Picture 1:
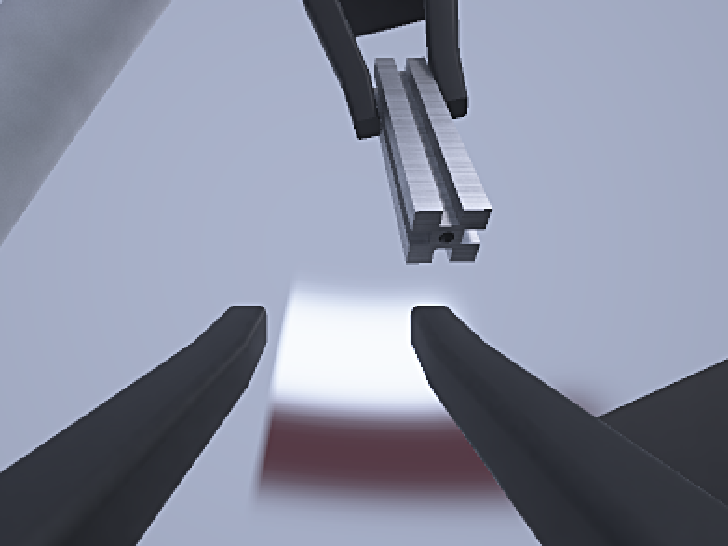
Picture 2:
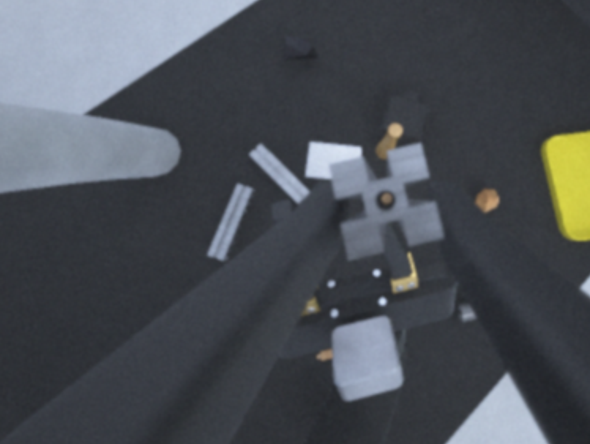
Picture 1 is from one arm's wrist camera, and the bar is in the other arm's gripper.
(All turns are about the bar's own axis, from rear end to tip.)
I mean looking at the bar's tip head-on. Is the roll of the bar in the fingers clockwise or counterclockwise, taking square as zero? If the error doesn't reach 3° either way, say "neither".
clockwise
